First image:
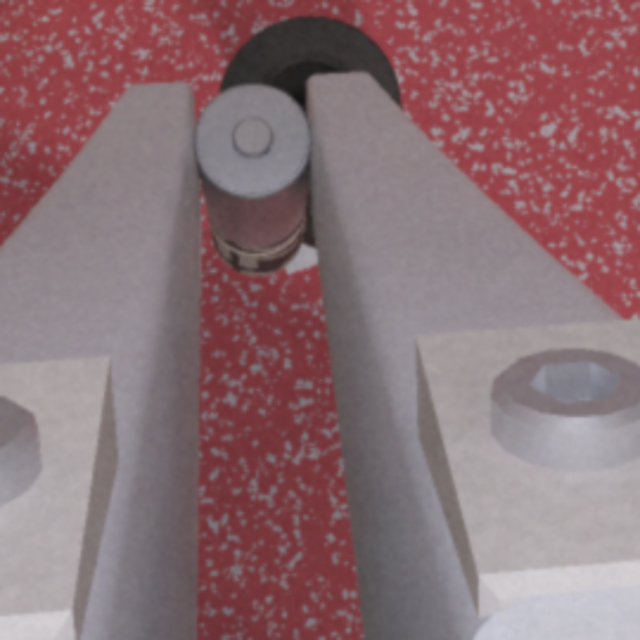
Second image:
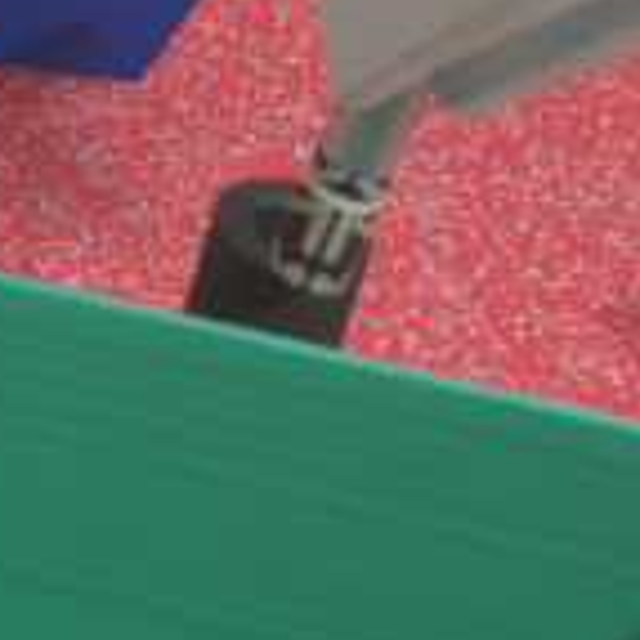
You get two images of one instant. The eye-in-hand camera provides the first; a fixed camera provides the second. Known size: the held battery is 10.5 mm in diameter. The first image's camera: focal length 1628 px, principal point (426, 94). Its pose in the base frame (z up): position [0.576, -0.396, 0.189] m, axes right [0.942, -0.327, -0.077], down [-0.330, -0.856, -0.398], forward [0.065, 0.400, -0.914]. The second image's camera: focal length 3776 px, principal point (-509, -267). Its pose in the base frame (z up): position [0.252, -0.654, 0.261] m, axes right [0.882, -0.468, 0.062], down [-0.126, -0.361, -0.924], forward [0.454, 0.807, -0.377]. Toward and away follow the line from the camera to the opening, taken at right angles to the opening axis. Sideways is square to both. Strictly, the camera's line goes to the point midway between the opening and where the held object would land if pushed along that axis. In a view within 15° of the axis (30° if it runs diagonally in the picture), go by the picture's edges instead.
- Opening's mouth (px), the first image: (308, 102)
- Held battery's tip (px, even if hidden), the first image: (257, 231)
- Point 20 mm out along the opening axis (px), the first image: (291, 57)
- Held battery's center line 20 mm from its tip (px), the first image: (255, 195)
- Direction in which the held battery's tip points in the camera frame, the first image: [-0.09, 0.26, 0.96]
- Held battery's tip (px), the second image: (306, 270)
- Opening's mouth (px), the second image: (293, 226)
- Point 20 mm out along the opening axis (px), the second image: (330, 109)
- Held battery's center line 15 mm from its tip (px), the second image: (346, 180)
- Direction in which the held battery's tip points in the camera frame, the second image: [-0.24, 0.85, 0.47]
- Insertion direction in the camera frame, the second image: [-0.14, 0.85, 0.51]
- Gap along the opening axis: 5.7 mm
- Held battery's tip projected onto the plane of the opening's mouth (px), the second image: (296, 303)
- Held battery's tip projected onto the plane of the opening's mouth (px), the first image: (263, 239)
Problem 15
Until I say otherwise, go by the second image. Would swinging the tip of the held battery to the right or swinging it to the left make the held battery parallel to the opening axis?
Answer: Right
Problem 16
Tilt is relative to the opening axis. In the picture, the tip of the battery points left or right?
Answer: left
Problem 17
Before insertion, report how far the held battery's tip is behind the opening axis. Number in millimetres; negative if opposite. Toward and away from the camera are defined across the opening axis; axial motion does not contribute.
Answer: -16.9
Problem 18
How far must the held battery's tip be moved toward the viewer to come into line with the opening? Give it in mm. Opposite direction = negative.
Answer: -16.9
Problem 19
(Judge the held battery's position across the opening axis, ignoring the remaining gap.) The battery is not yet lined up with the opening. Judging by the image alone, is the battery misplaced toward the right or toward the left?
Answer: Toward the right
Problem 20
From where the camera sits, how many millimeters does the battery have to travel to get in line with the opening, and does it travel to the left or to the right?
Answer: 3.4 mm, to the left
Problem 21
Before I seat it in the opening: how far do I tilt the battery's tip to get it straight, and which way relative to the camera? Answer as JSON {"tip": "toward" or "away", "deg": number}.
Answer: {"tip": "away", "deg": 4}
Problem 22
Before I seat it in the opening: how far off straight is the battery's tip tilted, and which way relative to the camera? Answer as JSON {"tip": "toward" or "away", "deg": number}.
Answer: {"tip": "toward", "deg": 4}
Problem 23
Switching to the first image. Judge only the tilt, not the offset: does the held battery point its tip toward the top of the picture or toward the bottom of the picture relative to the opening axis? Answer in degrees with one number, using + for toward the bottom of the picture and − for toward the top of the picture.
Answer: 1
